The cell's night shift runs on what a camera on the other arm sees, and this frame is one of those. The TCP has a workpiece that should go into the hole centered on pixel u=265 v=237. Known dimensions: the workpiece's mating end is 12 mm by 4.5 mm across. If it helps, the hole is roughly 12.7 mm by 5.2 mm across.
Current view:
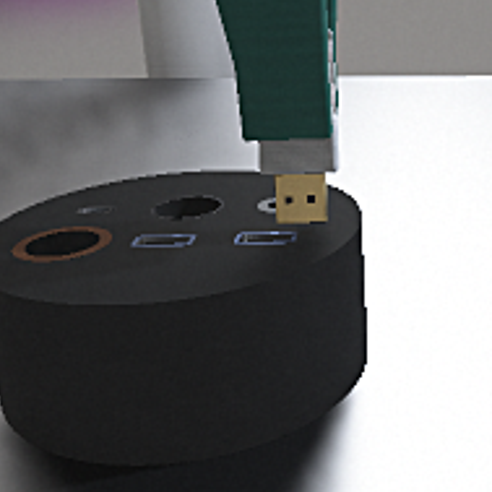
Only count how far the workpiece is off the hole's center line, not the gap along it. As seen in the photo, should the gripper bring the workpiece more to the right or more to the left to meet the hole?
It should bring it more to the left.

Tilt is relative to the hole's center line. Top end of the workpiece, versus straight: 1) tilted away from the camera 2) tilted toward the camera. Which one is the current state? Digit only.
1

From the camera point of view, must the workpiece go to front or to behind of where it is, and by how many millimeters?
To front, 3.0 mm
